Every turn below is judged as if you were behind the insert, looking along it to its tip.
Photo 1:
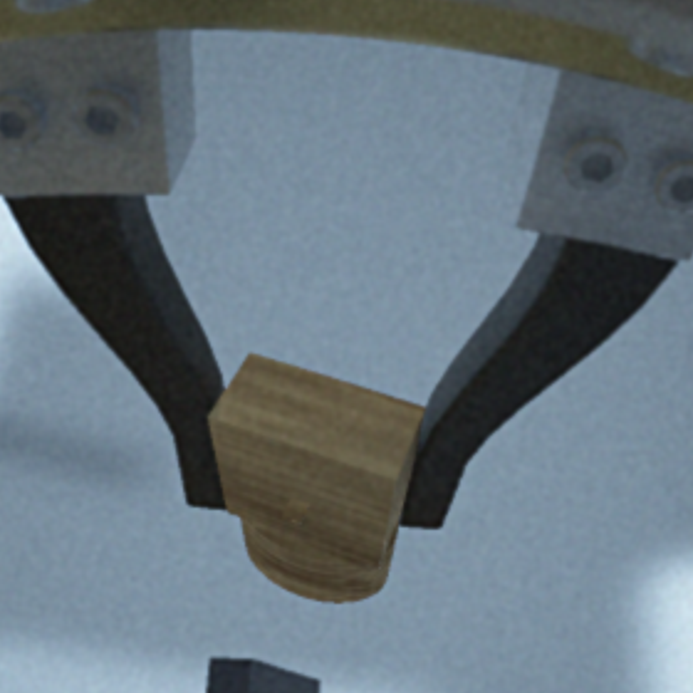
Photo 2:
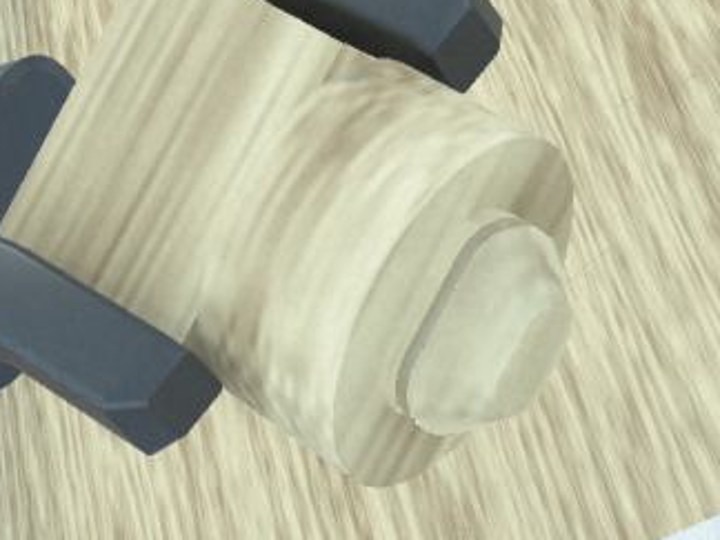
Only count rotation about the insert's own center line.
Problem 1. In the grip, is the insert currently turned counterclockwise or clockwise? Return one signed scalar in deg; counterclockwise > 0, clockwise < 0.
-18
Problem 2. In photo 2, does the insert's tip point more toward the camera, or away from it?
toward
